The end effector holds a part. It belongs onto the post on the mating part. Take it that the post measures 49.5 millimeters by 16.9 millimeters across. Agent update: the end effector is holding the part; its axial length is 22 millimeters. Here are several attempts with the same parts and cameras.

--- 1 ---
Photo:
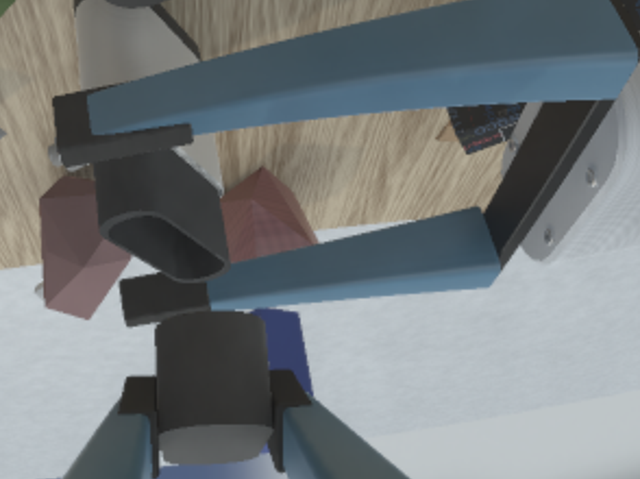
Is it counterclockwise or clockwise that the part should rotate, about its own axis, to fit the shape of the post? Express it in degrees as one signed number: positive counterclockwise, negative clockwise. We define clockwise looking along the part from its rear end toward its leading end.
28

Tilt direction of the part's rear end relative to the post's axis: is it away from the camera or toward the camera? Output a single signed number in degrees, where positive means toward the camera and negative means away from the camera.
-2

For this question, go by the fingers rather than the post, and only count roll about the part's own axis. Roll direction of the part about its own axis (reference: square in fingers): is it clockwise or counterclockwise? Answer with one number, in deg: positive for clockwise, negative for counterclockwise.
0
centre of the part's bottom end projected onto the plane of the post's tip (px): (190, 228)

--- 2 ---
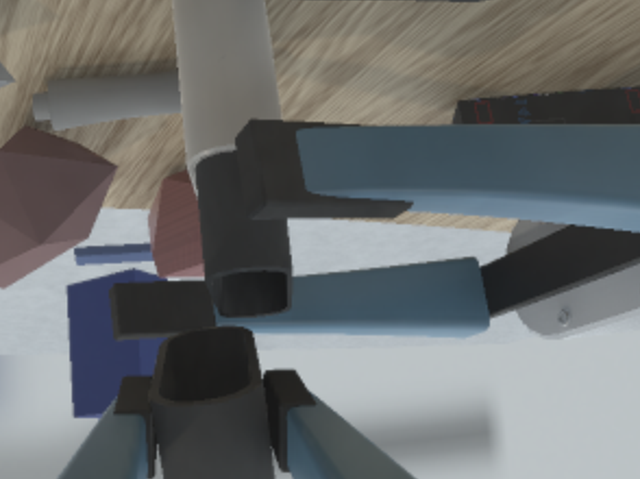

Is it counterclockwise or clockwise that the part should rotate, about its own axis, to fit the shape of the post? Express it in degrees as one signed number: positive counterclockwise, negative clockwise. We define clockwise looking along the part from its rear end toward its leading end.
3

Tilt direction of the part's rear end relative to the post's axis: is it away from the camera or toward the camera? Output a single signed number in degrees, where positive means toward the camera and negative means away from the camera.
-25

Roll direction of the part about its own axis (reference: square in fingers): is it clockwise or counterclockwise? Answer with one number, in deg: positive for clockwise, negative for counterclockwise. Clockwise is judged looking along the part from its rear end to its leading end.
-3
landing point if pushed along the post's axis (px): (201, 307)

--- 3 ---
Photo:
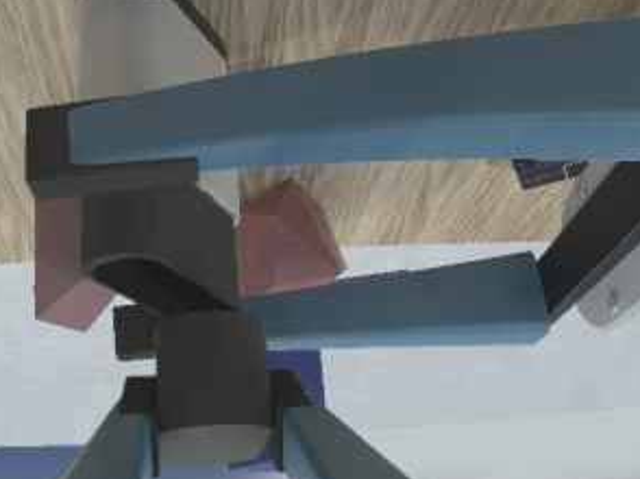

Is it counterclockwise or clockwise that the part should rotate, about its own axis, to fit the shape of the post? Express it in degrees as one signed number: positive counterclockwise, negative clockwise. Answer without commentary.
28

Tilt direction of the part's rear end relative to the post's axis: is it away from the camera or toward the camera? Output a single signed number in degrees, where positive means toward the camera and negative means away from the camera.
0

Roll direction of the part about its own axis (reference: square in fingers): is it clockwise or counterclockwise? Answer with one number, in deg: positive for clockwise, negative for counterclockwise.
0
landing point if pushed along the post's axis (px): (206, 314)

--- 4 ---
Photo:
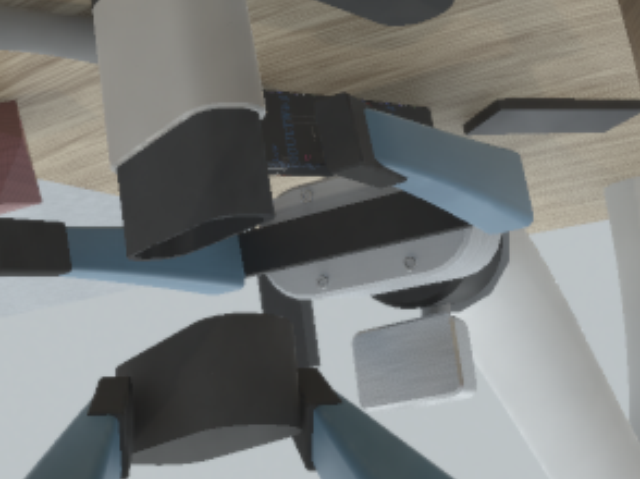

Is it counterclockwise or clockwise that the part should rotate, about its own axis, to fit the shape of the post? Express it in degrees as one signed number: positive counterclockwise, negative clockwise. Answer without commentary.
1

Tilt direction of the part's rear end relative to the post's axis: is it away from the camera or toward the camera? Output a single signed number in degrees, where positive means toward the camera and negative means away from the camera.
14

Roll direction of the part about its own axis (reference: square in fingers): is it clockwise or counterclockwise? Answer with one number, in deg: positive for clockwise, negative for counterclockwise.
30
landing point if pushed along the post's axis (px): (183, 240)

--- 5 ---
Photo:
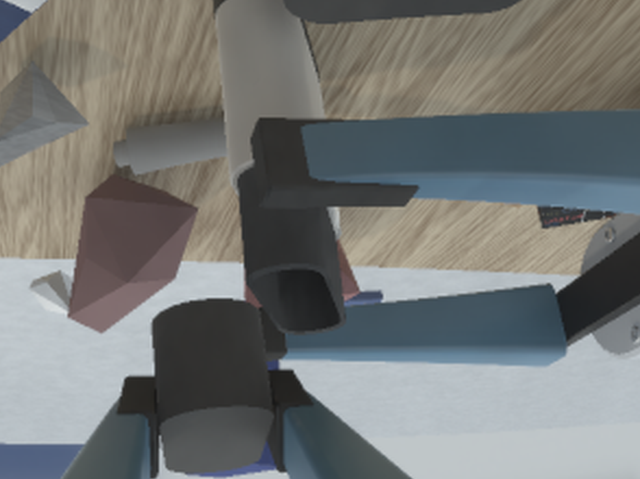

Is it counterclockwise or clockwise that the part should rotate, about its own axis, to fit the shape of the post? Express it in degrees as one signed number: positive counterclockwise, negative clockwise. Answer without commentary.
17

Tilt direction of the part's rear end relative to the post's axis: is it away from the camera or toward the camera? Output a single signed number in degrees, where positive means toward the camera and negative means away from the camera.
5

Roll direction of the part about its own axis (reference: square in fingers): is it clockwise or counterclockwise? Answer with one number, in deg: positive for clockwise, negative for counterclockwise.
0
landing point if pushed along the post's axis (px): (203, 317)

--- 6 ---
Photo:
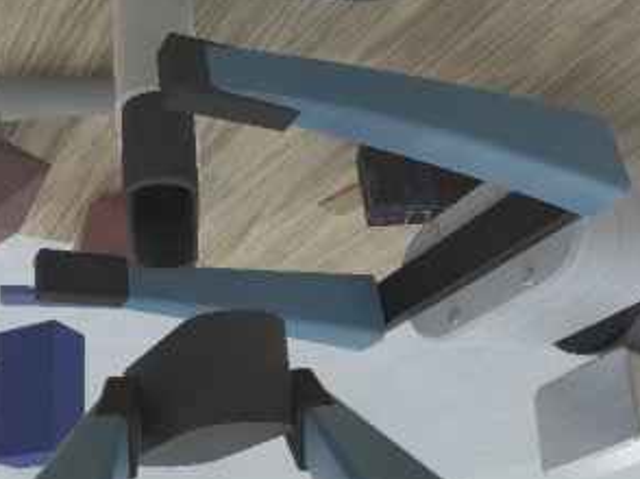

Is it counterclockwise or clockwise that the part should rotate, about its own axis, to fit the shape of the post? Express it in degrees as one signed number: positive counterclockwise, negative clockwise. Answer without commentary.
23

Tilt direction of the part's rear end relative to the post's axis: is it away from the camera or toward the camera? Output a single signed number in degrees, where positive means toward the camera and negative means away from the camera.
-2

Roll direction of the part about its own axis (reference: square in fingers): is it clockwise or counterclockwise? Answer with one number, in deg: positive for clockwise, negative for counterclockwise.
23
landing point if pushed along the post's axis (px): (191, 230)

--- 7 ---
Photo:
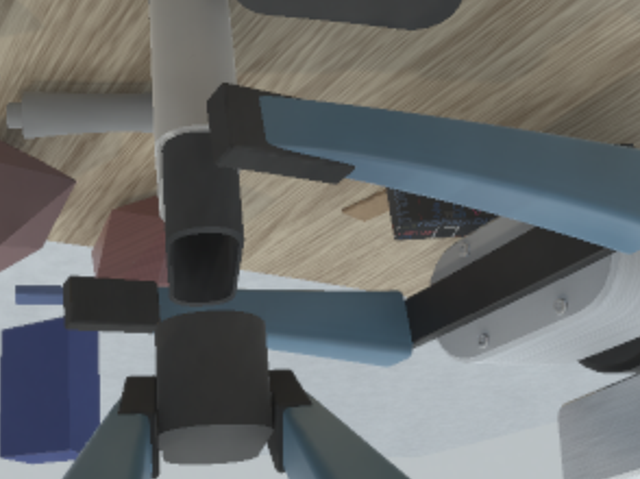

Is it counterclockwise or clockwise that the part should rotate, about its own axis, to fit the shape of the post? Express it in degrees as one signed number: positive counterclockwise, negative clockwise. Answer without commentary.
0

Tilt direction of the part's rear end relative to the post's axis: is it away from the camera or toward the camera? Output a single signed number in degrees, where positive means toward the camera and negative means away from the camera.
0

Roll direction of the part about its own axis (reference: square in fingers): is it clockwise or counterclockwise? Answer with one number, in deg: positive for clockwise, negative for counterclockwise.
0
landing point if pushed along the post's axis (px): (203, 271)

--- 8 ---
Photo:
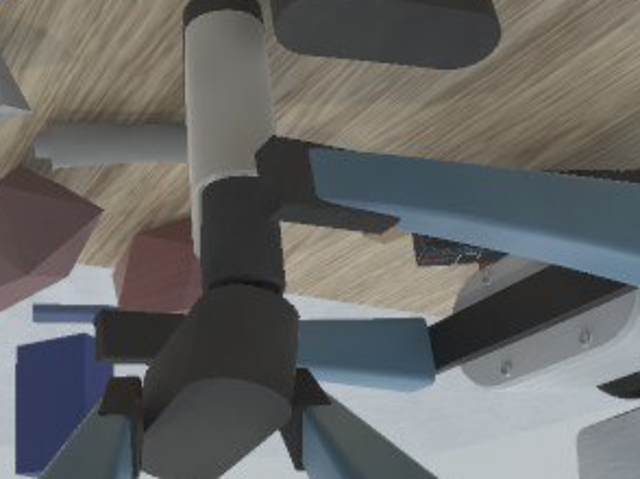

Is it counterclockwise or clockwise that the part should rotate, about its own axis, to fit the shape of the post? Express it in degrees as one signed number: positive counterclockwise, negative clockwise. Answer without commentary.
20

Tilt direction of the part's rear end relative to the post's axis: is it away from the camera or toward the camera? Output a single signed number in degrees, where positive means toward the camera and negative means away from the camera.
17

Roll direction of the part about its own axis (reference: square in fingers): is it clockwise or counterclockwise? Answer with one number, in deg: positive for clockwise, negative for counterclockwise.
22
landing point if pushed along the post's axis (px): (214, 313)
